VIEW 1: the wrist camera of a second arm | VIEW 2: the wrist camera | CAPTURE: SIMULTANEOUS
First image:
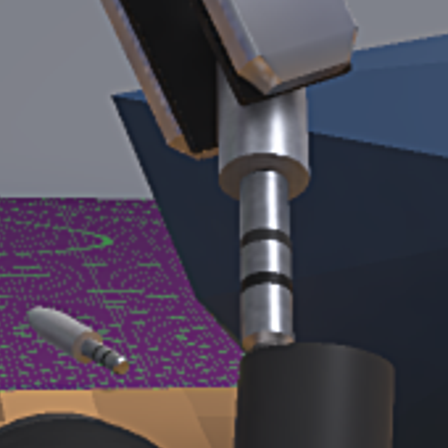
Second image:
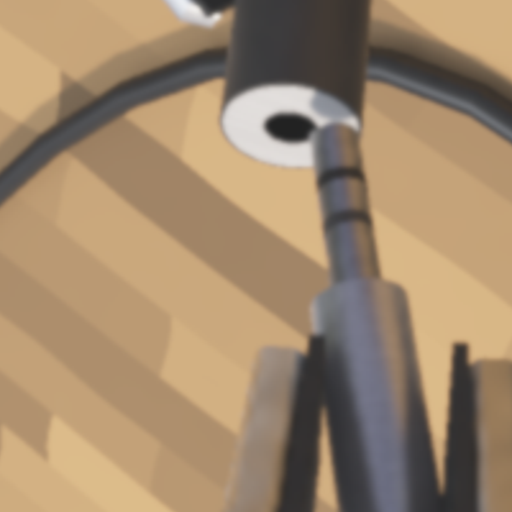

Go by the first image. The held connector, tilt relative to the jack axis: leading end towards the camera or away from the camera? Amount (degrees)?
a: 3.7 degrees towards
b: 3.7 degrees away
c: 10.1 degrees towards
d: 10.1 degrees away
c
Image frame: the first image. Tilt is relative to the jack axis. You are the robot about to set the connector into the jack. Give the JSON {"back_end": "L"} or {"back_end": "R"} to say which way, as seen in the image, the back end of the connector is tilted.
{"back_end": "L"}
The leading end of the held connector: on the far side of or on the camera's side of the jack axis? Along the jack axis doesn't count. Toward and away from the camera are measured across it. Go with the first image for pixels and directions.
far side
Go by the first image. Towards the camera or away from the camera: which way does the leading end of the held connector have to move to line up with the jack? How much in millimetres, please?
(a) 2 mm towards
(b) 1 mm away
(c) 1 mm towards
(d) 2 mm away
a
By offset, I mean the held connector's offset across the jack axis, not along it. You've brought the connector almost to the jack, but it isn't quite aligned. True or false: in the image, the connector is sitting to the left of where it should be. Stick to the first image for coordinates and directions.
True
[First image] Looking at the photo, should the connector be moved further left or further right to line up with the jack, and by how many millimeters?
Further right, 3 mm
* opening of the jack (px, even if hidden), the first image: [316, 368]
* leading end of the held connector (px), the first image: [267, 350]
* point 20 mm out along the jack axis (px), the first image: [331, 97]
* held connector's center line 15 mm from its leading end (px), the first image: [263, 167]
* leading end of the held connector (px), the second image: [333, 131]
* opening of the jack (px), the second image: [290, 127]
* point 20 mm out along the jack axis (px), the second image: [265, 375]
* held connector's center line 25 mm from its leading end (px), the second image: [382, 457]
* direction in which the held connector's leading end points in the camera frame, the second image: [-0.16, -0.83, 0.54]
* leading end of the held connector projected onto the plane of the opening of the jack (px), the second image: [335, 111]
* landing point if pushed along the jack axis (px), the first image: [266, 374]
